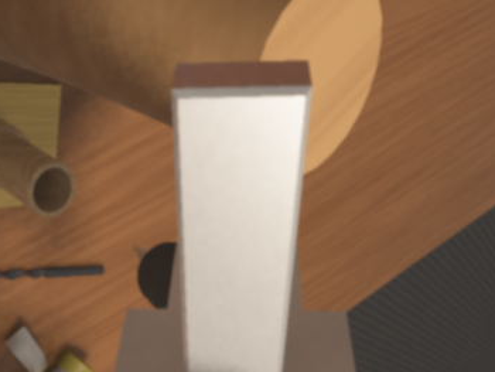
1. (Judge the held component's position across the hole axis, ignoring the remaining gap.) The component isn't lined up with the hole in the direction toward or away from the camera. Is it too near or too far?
Too far
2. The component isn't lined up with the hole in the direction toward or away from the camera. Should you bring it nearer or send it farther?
Nearer
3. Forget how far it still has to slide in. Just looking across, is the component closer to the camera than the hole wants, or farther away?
farther away
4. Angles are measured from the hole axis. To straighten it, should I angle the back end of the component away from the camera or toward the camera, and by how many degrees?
Away from the camera, 26.8 degrees
